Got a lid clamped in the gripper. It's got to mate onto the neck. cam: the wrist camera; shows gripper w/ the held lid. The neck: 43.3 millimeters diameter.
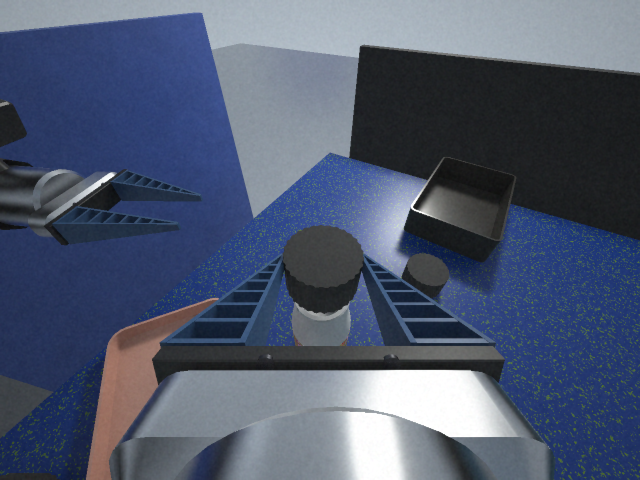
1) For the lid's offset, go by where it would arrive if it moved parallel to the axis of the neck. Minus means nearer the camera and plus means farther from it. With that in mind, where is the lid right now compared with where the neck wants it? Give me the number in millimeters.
-3.4 mm
